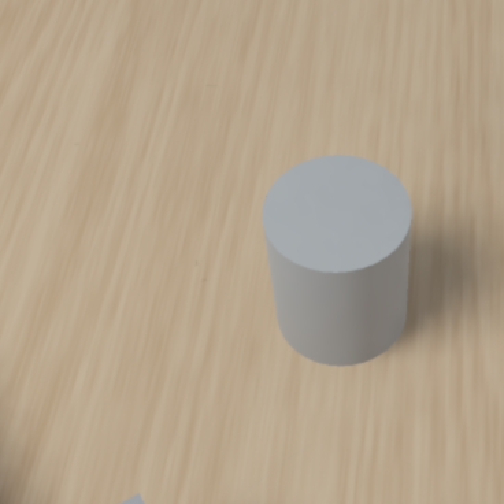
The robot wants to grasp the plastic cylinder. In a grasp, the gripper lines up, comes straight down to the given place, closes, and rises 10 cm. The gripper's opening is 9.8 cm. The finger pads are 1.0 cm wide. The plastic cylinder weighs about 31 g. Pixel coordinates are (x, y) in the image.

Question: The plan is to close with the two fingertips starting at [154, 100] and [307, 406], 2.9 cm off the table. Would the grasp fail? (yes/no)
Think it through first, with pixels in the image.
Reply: Way in: clear.
Between the pads: nothing. They close 0.2 cm to the side of it.
Answer: yes
